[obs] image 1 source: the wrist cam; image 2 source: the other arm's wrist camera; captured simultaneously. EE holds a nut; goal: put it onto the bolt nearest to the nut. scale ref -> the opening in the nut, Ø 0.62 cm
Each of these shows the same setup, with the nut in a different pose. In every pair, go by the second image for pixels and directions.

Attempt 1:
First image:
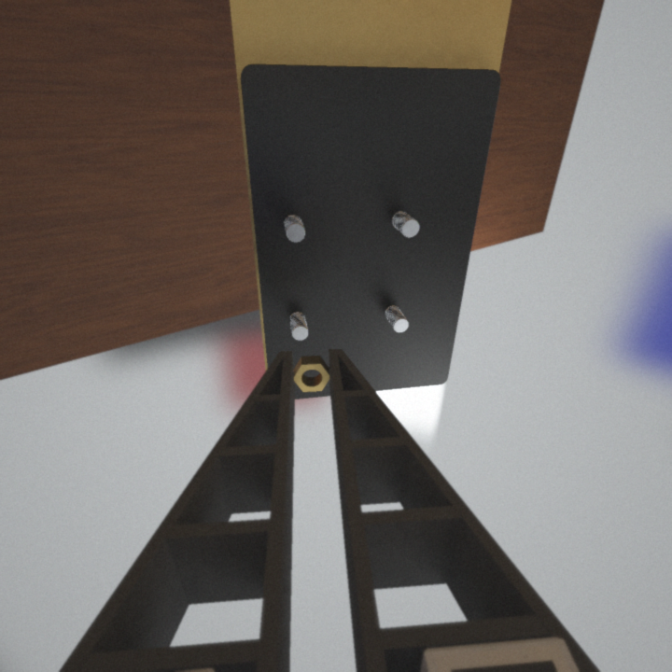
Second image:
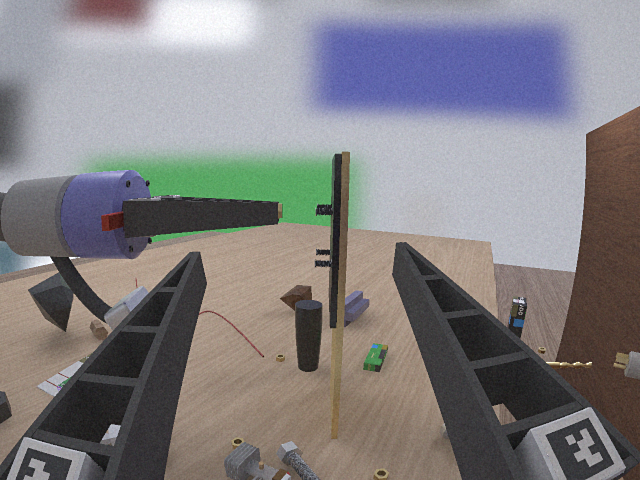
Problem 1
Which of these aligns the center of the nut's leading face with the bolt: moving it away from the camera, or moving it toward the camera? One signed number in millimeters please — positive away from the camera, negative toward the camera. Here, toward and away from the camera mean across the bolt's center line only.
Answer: -1
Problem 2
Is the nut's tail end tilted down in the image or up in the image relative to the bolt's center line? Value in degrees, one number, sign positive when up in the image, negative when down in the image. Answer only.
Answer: -1
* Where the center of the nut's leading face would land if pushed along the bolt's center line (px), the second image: (315,211)

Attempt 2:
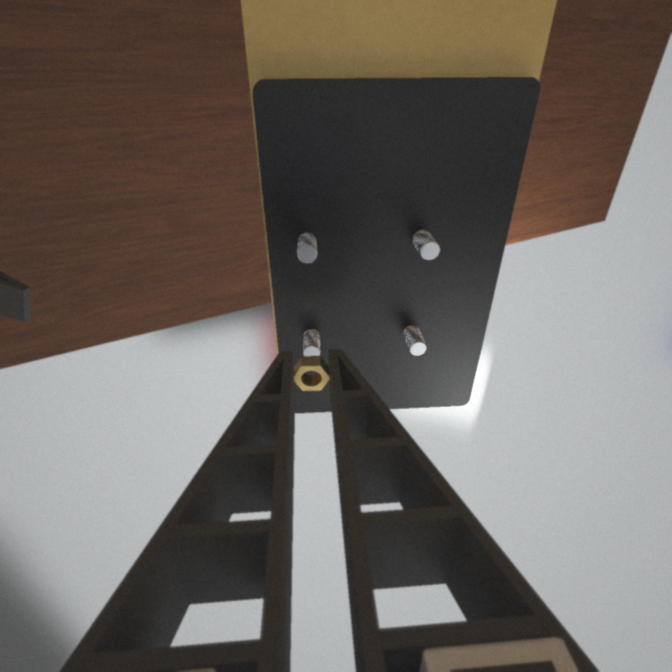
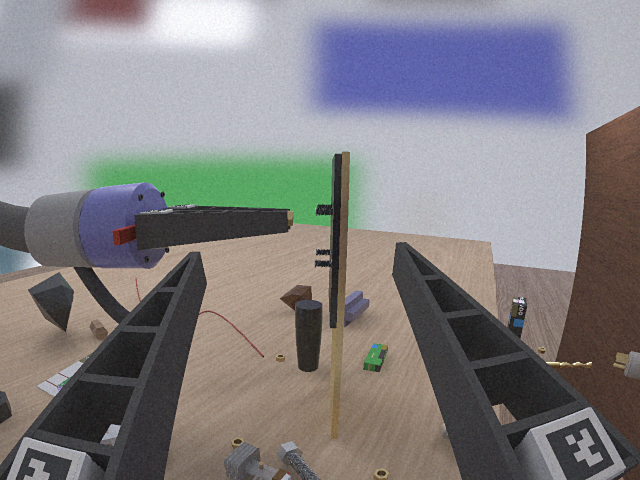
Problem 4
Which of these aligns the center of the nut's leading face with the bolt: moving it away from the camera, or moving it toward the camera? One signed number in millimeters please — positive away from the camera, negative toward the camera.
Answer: -1
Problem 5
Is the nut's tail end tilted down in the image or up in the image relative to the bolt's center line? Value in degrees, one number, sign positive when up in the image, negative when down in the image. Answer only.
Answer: 4
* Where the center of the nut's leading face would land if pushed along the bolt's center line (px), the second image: (315,219)

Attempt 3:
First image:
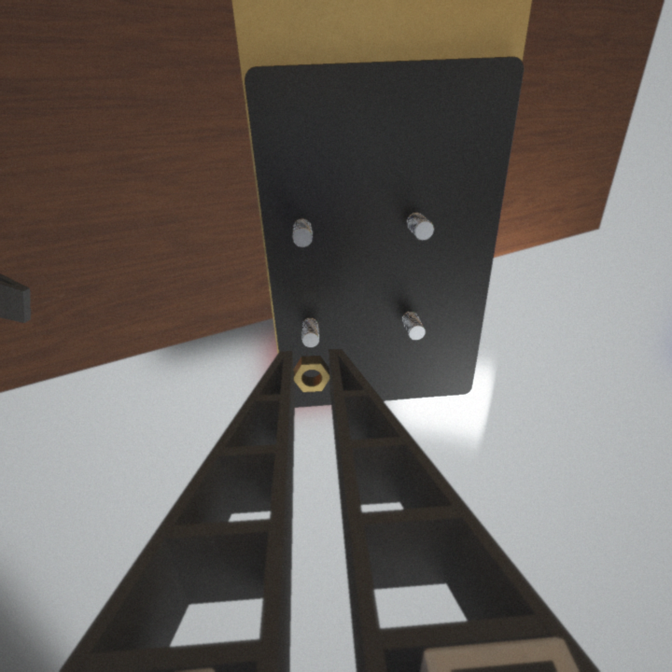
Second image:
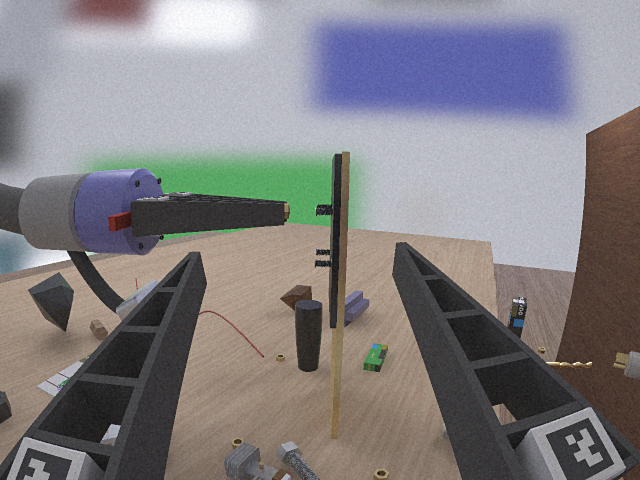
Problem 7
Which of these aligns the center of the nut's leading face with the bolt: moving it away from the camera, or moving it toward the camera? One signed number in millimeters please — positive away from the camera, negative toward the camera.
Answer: 0
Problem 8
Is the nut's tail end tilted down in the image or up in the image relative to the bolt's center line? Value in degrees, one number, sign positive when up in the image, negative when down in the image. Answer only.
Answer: 0
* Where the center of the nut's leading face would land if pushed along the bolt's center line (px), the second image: (315,211)

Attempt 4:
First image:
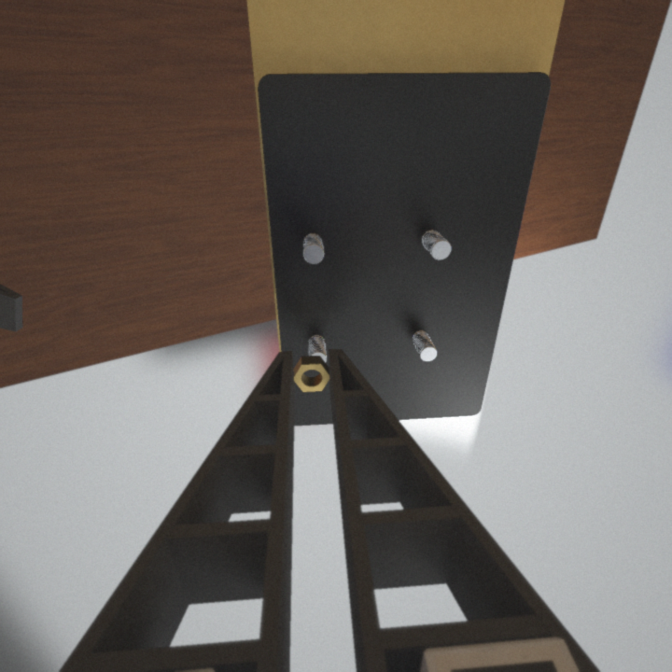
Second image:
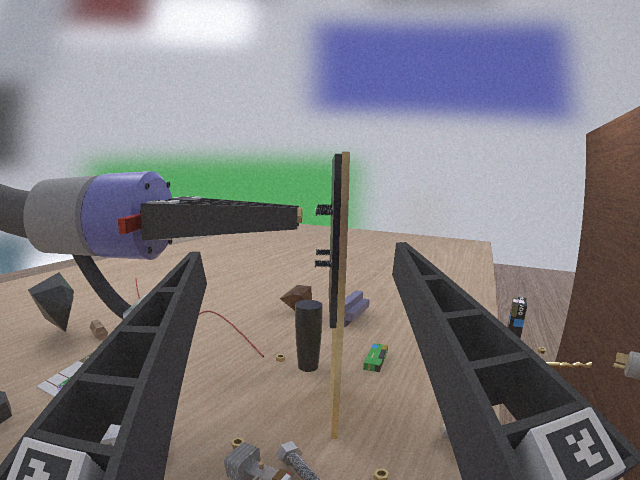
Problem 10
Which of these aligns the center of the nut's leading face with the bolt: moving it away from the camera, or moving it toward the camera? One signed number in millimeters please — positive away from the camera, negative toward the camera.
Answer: 2
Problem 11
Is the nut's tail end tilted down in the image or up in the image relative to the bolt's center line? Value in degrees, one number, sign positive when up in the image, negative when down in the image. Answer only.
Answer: 0
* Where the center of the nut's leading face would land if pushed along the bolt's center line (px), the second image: (315,215)
